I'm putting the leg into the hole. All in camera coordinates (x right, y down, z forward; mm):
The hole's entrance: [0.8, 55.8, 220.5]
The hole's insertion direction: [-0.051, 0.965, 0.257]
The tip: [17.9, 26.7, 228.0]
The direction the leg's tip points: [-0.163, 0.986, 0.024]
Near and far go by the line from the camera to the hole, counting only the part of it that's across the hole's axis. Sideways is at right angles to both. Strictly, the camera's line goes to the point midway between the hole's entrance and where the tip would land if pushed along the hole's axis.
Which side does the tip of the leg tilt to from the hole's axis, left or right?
left
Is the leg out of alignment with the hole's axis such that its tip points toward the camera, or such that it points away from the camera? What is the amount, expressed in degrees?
14 deg toward
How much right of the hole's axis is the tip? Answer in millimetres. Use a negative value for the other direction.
+14.7
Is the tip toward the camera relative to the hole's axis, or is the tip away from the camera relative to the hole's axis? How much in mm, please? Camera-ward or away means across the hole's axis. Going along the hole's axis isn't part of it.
15.7 mm away
